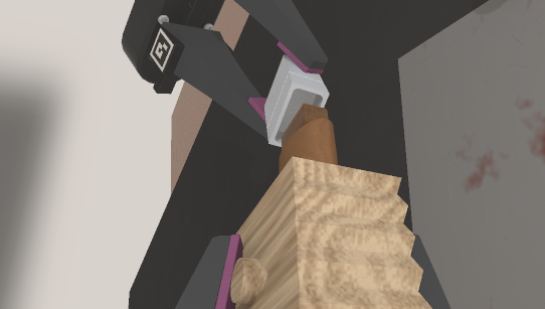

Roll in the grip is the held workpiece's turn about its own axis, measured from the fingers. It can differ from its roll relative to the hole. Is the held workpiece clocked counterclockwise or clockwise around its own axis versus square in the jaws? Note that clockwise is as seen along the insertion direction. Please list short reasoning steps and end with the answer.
Across its tip, its midline runs from (292, 119) to (314, 124)
Square in the fingers, that would run from (291, 123) to (315, 121)
So it's rolled about 28° clockwise
=> Clockwise
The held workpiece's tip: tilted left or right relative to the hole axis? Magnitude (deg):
Right, 10°
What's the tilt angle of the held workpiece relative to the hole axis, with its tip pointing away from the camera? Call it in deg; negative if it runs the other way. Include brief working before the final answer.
If it were straight, the held workpiece would be seen about 25° from end-on
It's seen about 51° from end-on
Its rear end leans 51 - 25 = 26° away from the camera, so its tip points towards the camera
=> -26
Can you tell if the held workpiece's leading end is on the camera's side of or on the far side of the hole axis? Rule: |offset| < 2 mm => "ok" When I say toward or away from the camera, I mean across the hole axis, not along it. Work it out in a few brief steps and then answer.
Tip at (303, 122), hole at (298, 119)
Gap along the axis ≈ 9.2 mm
Pushed straight in, it lands at (300, 111)
Its miss has a component of 6.9 px towards the camera
Scale that way ≈ 2.62 px/mm
Offset = 6.9 / 2.62 = 2.6 mm
=> Camera's side
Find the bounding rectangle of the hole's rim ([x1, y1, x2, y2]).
[273, 87, 324, 149]
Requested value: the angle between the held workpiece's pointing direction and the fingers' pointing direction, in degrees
11°
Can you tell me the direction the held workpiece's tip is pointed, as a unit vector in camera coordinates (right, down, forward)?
[-0.12, -0.74, 0.66]
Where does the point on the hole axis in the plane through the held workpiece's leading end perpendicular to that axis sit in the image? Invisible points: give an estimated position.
(302, 130)
